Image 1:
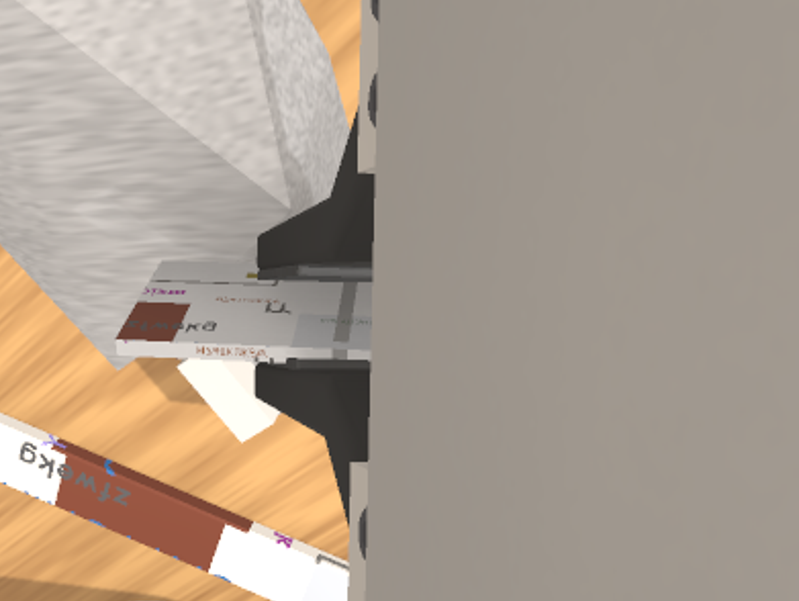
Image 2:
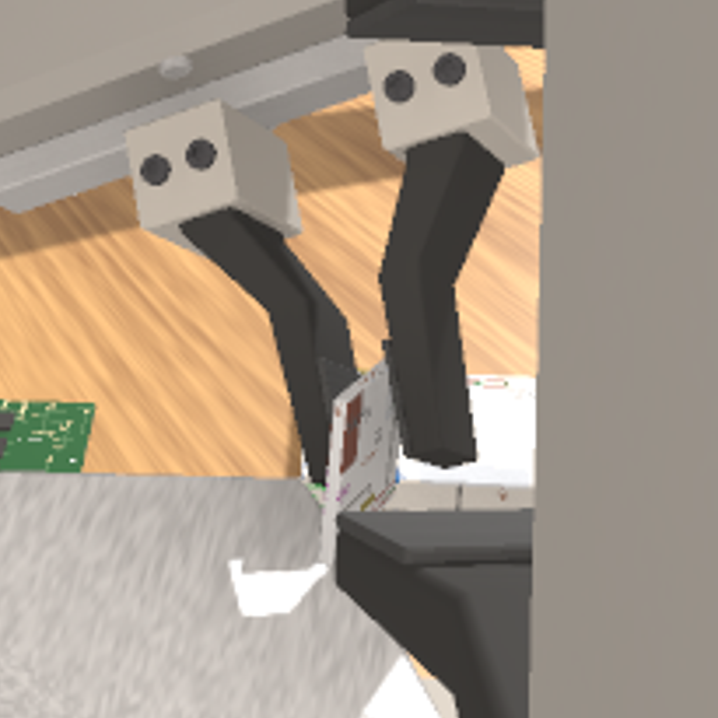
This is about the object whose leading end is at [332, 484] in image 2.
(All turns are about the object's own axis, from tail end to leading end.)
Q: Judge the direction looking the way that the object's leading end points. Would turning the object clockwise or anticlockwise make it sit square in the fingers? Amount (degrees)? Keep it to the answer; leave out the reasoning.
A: 26° clockwise
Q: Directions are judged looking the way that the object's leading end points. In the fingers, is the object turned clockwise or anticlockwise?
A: anticlockwise
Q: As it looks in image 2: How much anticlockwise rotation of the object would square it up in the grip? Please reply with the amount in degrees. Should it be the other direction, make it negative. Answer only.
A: 26
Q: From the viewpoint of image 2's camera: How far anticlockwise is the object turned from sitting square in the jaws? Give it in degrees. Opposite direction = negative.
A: -26
